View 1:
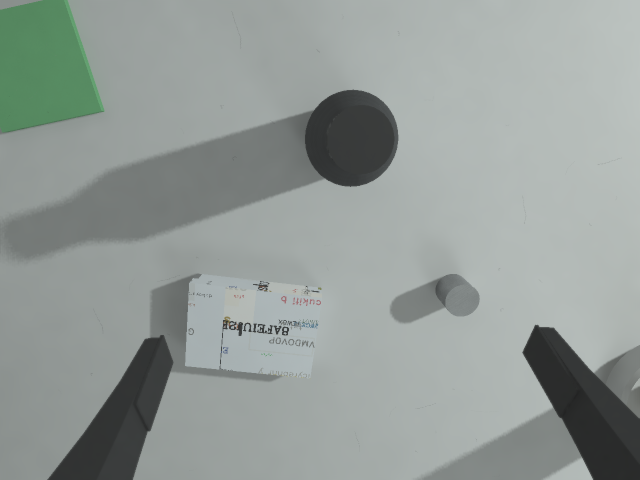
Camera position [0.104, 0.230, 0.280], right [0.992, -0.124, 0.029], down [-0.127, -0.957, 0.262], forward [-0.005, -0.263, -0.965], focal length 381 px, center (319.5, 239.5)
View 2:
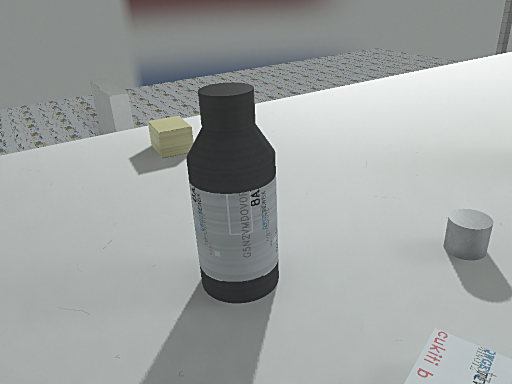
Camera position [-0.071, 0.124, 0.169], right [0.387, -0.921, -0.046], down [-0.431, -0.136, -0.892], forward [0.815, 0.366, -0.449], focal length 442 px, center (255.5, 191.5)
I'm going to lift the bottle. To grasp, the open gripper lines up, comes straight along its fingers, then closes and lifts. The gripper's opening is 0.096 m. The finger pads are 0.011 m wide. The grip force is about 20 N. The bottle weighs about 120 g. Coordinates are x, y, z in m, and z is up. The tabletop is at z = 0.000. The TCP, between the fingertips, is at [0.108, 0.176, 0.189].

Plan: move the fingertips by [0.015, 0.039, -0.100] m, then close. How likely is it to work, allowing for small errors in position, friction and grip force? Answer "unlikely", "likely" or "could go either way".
could go either way

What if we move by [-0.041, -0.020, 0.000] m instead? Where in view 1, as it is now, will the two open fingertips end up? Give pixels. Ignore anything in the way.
[37, 430] and [381, 419]

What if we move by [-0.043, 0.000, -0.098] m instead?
[153, 256] and [340, 252]

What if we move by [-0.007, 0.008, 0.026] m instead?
[75, 391] and [567, 376]

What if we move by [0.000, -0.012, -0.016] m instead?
[195, 355] and [500, 346]
